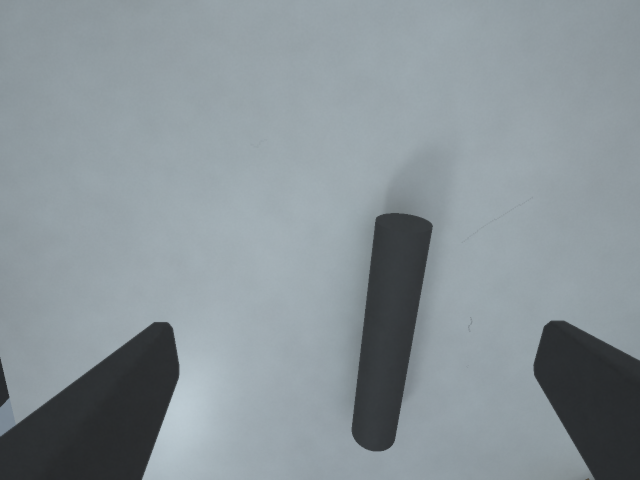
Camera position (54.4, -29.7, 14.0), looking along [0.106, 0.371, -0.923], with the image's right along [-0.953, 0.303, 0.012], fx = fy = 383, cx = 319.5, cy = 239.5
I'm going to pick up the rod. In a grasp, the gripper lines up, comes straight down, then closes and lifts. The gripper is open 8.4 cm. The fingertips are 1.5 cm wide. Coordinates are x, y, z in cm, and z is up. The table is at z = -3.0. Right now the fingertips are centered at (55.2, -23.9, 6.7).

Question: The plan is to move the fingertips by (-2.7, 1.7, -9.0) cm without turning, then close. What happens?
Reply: It's held firmly, and lifts cleanly.

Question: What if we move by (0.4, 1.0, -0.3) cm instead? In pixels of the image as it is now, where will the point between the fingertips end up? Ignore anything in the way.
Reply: (351, 376)

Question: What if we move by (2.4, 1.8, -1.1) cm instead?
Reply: (289, 394)
